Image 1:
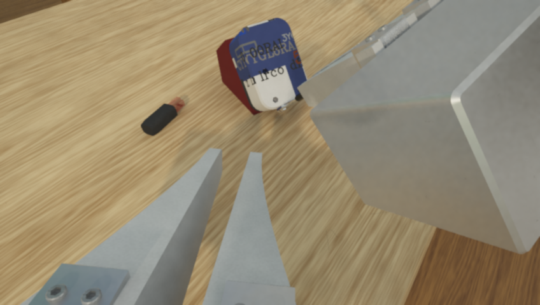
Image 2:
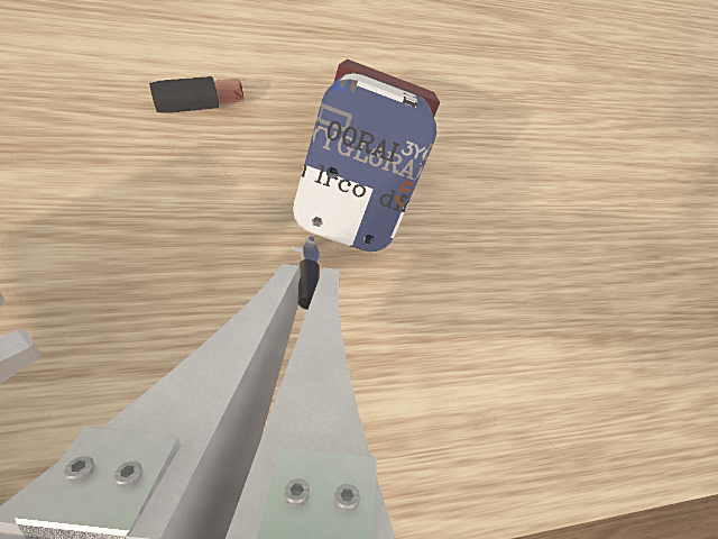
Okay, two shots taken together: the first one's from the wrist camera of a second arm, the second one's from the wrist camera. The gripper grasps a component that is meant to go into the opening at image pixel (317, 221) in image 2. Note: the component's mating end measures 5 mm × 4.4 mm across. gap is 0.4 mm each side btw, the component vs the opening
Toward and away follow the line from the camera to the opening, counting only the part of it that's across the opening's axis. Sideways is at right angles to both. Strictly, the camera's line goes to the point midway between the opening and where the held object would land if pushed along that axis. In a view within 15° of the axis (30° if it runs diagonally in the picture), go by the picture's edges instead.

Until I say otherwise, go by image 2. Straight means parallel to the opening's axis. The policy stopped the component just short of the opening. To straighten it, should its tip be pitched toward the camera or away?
Its tip should be pitched toward the camera.
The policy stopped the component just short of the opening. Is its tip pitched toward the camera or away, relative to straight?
Its tip is pitched away from the camera.
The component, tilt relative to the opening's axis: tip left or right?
left
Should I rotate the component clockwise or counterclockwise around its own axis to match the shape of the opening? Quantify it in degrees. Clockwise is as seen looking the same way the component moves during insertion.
Hard to tell from this view: somewhere between 19.0° clockwise and 10.0° counterclockwise. I'd look again from closer, or from another side.
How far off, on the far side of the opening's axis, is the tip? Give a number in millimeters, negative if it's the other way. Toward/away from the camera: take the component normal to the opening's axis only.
10
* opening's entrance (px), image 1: [275, 99]
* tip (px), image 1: [278, 110]
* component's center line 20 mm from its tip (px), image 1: [289, 103]
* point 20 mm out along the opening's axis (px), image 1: [285, 97]
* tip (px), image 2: [310, 238]
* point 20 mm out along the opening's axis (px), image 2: [309, 239]
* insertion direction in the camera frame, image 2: [0.08, -0.50, 0.86]
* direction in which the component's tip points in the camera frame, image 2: [-0.10, -0.38, 0.92]
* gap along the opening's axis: 1 mm
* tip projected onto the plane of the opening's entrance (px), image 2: [310, 238]
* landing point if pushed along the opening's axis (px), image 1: [278, 110]
